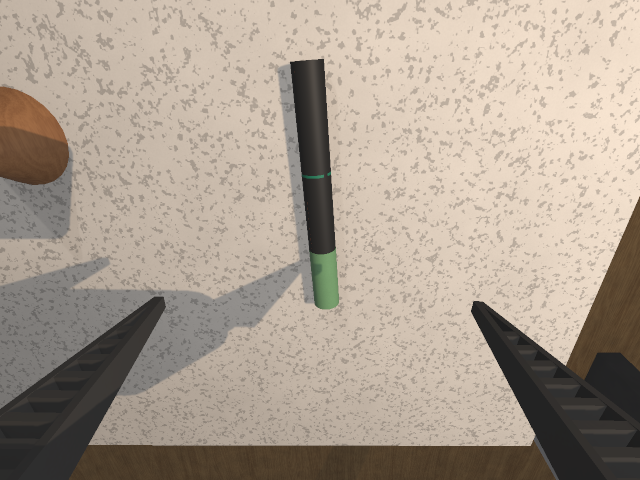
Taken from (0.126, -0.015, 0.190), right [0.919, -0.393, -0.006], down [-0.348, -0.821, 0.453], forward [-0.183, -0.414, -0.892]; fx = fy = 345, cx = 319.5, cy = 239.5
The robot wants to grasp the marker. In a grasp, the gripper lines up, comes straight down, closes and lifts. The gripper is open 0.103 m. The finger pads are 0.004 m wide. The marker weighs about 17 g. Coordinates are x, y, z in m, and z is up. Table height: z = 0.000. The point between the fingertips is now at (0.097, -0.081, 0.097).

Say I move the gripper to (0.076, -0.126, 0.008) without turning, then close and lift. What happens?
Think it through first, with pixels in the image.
Open fingertips: (235, 279) and (399, 281)
Their height above the table: 0.008 m
Way in: clear.
The fingers overlap it by 0.008 m from their tips.
Width at the pads: 0.015 m
Once gripped, the pads press on it about 5° from head-on.
Weight: about 17 g
Center of mass: (318, 201), 0.053 m horizontally from the middle of where it's gripped
The pads can hold that.
Answer: It's held firmly, and lifts cleanly.

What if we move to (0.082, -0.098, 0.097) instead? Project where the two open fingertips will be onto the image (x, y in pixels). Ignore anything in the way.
(159, 349) and (442, 354)

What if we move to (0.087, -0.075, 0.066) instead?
(167, 252) and (417, 255)
